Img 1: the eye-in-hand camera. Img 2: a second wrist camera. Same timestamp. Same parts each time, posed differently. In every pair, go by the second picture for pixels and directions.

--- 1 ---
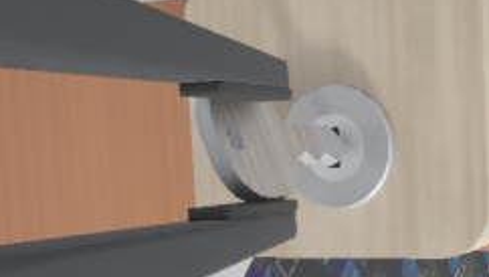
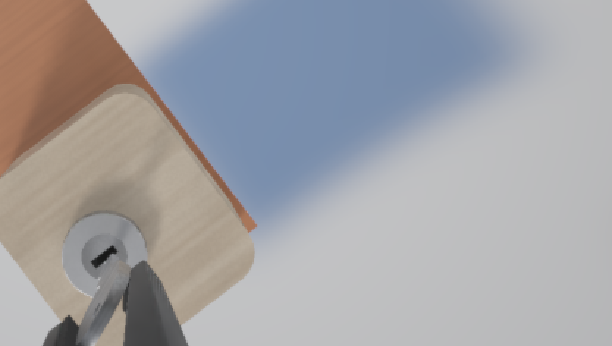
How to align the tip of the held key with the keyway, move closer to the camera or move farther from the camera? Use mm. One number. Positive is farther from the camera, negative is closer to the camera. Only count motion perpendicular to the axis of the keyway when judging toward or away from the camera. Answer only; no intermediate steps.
-1.3

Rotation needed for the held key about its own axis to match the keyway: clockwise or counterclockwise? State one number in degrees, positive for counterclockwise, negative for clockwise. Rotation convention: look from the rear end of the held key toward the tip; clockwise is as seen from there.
-22

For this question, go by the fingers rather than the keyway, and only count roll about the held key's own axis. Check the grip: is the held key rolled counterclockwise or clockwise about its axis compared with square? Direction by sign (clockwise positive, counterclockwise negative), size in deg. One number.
-22

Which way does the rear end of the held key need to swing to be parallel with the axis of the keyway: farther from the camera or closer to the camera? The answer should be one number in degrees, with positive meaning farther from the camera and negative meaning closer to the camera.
2
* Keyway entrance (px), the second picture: [104, 256]
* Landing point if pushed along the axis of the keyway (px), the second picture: [109, 261]

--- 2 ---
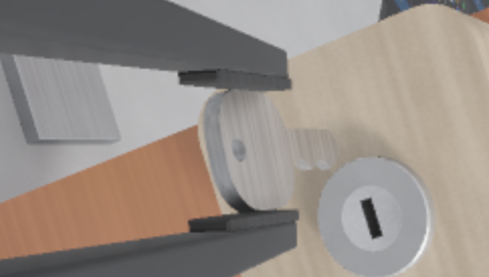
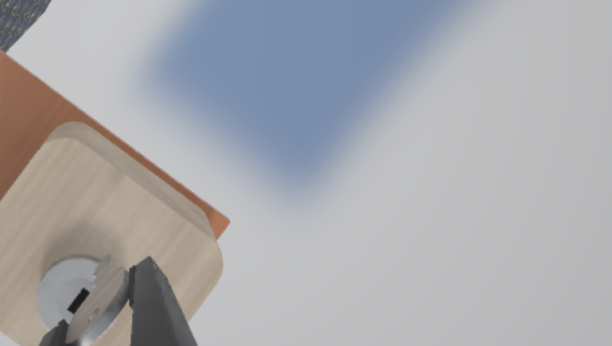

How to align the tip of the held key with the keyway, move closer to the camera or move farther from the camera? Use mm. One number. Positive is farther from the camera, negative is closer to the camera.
14.7

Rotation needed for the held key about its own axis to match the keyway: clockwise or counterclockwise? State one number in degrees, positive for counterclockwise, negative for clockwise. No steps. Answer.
7

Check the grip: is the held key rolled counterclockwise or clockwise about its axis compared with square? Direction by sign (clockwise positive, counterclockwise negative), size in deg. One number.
-10

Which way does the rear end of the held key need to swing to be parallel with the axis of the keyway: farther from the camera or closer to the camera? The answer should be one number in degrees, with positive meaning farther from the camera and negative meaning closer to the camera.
0
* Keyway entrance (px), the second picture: [78, 300]
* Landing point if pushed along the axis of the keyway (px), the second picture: [105, 257]

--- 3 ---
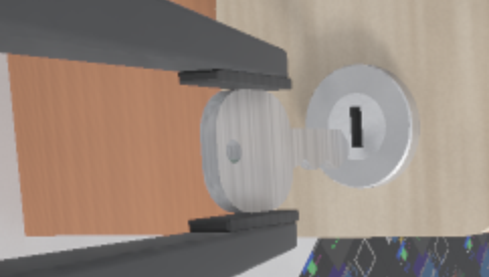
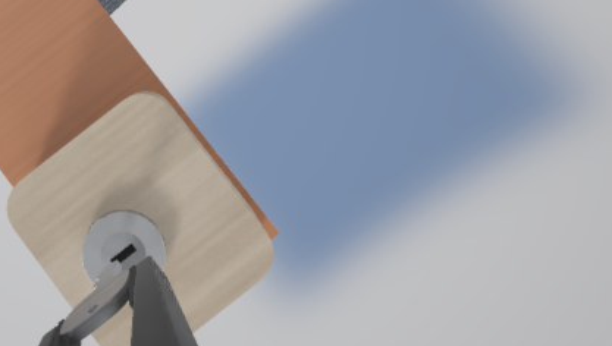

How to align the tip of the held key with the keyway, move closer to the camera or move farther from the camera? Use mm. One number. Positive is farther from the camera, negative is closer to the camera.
-3.6

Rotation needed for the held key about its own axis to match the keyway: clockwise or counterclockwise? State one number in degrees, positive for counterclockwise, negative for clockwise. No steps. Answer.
0

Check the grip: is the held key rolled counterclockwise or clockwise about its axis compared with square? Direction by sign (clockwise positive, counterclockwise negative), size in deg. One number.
0

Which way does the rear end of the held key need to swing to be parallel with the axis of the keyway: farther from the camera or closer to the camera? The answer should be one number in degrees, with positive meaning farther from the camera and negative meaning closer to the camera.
0
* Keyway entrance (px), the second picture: [123, 255]
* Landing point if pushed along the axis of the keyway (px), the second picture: [111, 263]

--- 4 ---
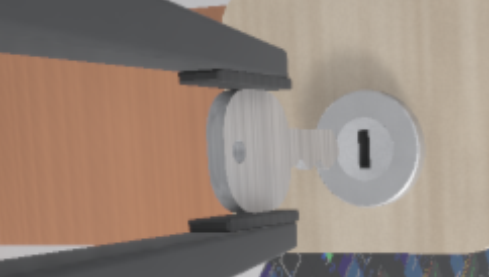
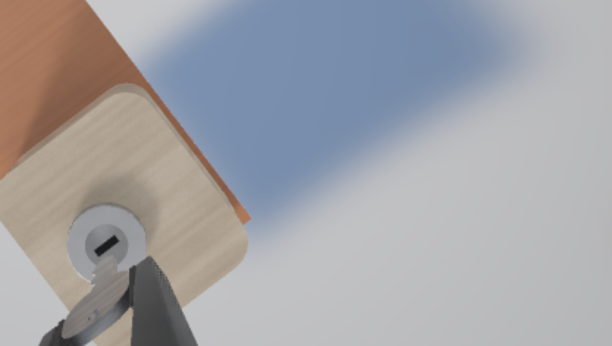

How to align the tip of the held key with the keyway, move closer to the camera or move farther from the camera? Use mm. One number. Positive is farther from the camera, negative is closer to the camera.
0.0

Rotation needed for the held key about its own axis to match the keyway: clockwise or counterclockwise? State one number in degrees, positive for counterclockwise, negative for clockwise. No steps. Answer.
0

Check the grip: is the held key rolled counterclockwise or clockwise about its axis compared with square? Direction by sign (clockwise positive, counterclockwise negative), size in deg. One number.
0

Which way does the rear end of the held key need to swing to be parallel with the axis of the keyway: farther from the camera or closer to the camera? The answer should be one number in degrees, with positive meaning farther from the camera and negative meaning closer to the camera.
0
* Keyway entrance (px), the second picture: [106, 245]
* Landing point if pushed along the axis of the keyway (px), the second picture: [106, 245]
